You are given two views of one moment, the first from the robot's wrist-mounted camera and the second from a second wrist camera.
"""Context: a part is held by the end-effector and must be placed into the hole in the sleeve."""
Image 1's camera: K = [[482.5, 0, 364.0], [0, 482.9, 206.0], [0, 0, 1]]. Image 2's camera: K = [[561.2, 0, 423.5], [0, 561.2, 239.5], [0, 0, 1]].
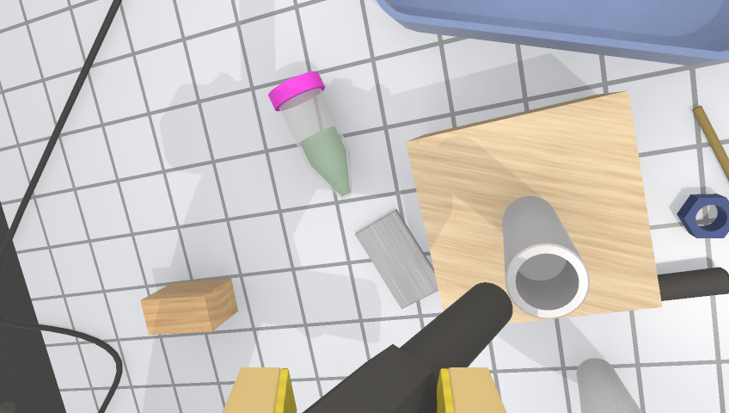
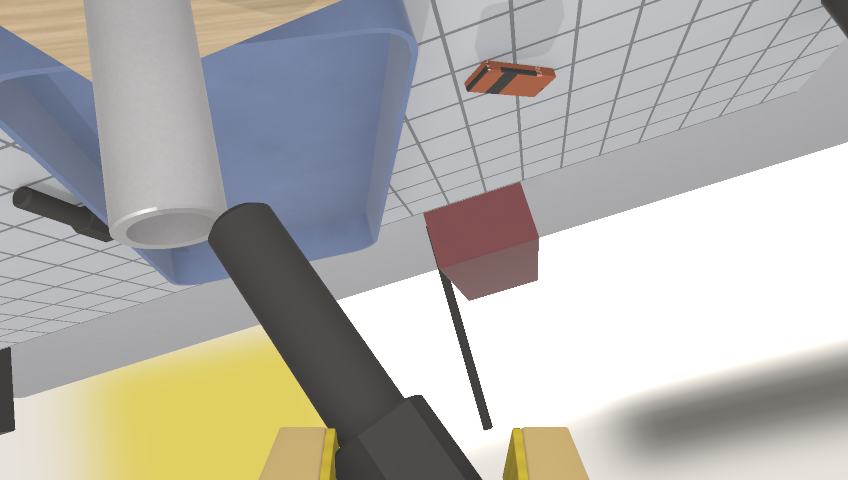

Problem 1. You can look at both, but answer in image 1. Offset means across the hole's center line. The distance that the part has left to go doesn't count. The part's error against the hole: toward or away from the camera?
Away
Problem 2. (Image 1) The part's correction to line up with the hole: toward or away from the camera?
Toward
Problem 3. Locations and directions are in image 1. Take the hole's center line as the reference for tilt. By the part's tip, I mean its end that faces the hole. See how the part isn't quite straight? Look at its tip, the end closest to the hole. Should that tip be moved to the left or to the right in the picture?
Left
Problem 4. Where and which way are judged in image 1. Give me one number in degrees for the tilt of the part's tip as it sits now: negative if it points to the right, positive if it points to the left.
-22°
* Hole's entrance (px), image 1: x=546, y=282
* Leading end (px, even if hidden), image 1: x=491, y=302
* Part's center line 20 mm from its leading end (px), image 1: x=451, y=341
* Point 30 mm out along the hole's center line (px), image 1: x=564, y=344
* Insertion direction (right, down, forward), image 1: [0.26, -0.20, 0.95]
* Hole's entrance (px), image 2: x=172, y=229
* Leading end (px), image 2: x=236, y=220
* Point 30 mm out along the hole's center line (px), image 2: x=199, y=416
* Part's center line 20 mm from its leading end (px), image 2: x=306, y=323
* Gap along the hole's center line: 3.1 mm
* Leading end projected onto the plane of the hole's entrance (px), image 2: x=233, y=201
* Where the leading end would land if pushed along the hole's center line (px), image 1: x=492, y=297
